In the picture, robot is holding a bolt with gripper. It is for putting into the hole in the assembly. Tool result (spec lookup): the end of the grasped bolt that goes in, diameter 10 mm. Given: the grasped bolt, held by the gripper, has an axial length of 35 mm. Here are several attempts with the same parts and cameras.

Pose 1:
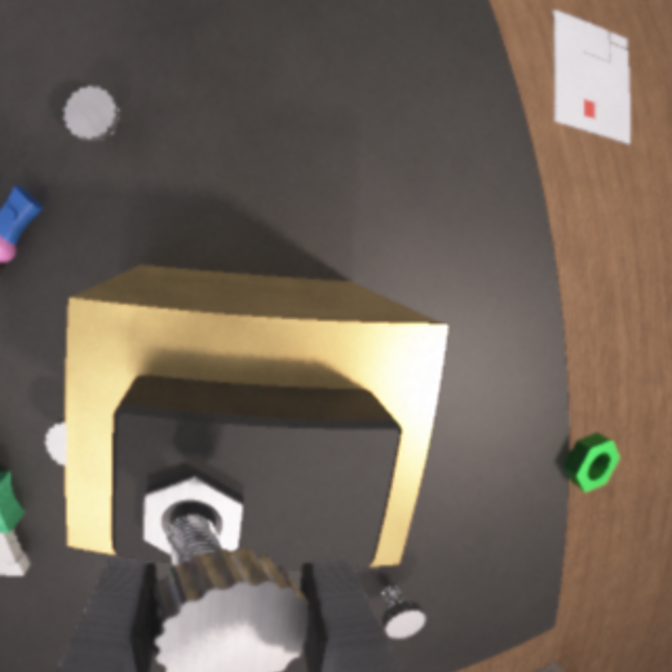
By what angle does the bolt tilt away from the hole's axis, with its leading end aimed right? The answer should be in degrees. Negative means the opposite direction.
-15
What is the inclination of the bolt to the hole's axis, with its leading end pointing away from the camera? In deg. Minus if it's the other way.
+6
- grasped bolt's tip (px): (189, 533)

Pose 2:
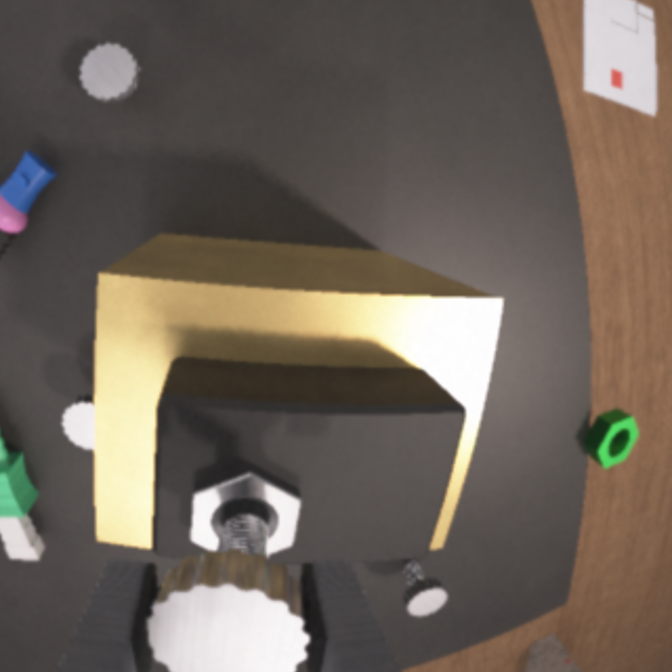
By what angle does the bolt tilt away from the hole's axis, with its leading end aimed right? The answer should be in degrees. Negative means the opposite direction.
+6
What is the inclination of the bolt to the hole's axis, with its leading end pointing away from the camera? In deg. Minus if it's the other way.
+8
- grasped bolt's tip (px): (245, 532)
